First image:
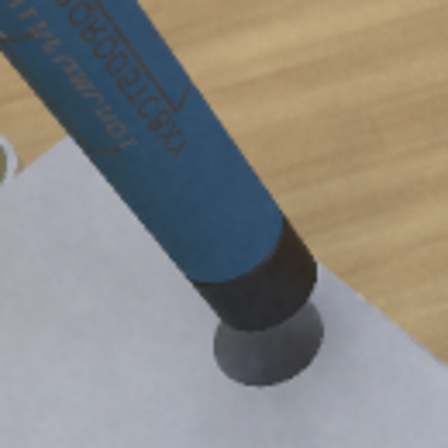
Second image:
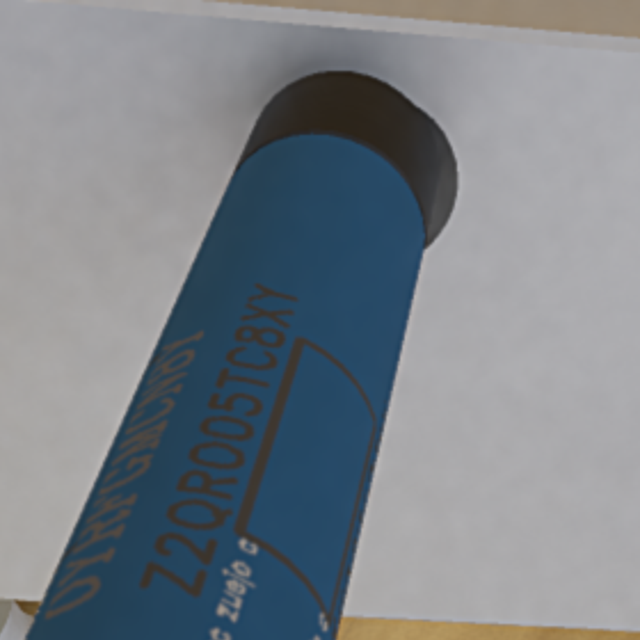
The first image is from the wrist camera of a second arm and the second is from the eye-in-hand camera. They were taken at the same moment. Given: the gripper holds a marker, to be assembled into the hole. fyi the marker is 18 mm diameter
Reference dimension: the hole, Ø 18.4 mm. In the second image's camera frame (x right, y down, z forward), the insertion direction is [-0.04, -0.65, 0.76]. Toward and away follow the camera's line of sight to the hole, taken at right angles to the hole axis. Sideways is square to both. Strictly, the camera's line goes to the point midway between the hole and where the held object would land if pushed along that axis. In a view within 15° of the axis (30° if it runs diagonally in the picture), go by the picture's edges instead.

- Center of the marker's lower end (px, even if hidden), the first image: [268, 289]
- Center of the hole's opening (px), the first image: [268, 337]
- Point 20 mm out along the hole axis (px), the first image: [232, 273]
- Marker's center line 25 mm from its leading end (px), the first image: [196, 194]
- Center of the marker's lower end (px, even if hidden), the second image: [345, 162]
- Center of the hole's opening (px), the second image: [365, 185]
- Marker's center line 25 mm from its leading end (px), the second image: [301, 295]
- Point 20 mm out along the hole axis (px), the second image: [376, 277]
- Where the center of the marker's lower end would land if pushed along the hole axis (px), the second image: [342, 136]
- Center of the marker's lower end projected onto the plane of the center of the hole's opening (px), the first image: [279, 309]
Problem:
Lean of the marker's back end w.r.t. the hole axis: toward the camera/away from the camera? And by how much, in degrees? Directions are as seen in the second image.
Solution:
Away, 1.2 deg
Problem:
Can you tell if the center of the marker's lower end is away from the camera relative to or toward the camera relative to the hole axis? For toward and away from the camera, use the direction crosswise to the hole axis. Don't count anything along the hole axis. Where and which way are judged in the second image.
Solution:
Toward
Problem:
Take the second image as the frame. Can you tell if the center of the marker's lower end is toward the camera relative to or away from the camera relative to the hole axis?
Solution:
Toward
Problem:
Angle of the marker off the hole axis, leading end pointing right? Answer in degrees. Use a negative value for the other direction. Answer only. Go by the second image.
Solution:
10.8
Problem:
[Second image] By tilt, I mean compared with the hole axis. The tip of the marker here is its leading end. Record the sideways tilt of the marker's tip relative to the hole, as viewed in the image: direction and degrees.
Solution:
Right, 10.8°
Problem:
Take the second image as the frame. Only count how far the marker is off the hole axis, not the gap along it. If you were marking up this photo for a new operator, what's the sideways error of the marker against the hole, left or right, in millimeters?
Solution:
Left, 1.6 mm
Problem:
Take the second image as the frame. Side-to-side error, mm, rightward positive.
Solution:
-1.6 mm
